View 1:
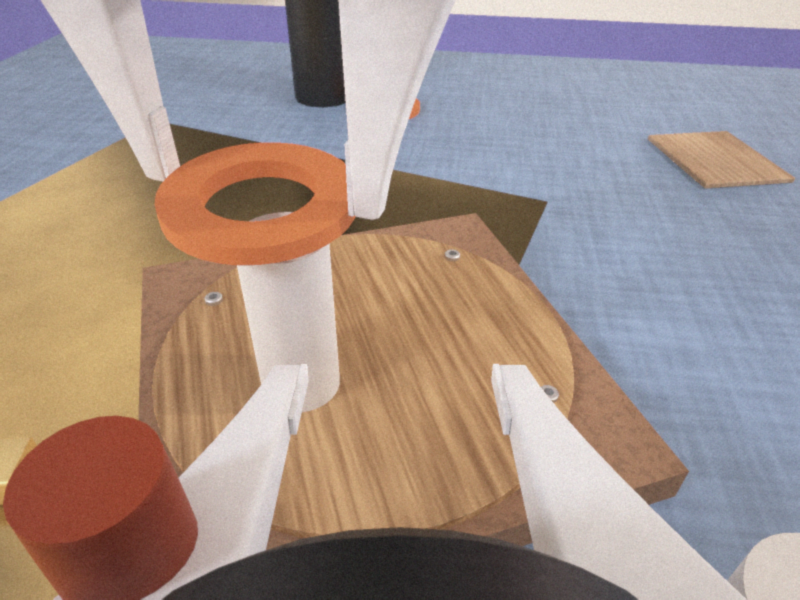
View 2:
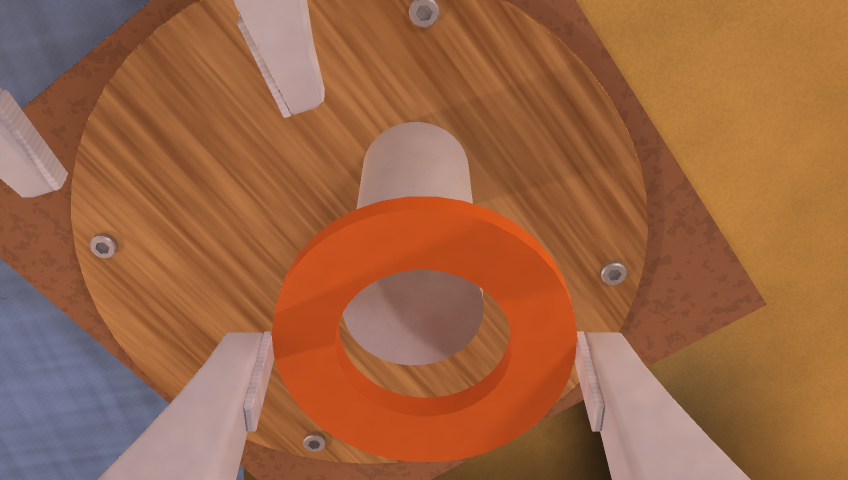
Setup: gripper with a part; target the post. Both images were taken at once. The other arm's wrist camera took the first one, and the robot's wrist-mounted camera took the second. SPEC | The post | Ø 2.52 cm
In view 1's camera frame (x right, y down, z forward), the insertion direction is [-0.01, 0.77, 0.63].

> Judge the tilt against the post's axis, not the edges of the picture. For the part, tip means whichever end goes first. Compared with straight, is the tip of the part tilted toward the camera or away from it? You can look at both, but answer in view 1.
The tip is tilted 3° away from the camera.
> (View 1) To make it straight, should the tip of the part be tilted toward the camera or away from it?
The tip should be tilted 3° toward the camera.
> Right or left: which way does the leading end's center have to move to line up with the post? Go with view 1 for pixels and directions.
right
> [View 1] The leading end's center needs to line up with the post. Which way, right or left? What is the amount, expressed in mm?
right, 3.7 mm
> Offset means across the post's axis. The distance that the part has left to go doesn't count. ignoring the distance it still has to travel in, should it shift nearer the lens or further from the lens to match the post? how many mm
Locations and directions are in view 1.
further from the lens, 2.1 mm
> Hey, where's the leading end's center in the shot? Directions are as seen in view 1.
[261, 205]
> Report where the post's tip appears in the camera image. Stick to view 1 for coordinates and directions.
[280, 236]
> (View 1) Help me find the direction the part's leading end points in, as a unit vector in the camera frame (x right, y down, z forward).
[-0.02, 0.74, 0.67]
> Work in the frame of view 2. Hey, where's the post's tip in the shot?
[413, 309]
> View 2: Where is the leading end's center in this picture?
[424, 329]
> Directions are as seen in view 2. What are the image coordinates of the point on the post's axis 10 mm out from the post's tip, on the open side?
[412, 344]
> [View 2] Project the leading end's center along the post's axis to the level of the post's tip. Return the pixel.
[424, 292]
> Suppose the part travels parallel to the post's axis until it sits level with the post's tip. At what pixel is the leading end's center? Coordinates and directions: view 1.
[267, 242]
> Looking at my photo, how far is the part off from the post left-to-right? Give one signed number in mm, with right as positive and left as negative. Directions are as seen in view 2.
+2.0 mm
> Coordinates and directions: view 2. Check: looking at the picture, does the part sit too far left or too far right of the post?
Too far right
